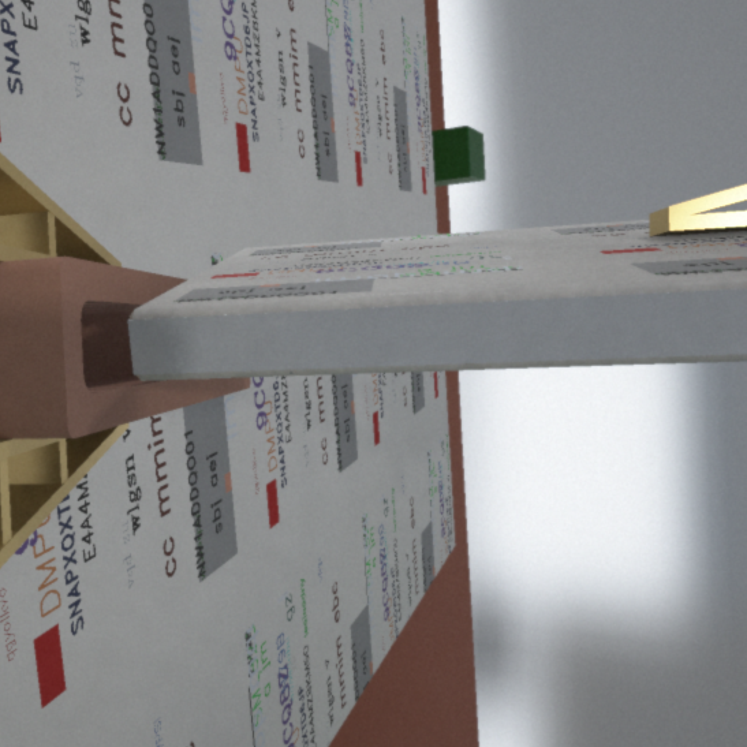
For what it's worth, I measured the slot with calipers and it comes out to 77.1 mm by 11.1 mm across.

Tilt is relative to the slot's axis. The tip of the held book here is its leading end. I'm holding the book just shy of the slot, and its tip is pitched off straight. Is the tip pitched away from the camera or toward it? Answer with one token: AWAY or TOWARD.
TOWARD

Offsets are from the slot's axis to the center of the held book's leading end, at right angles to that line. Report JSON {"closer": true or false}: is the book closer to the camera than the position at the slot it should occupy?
{"closer": true}

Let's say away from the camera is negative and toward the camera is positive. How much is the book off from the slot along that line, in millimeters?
+2.7 mm

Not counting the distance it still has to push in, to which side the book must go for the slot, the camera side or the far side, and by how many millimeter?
To the far side, 2.7 mm.

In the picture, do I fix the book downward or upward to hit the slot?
Fix it downward in the picture.
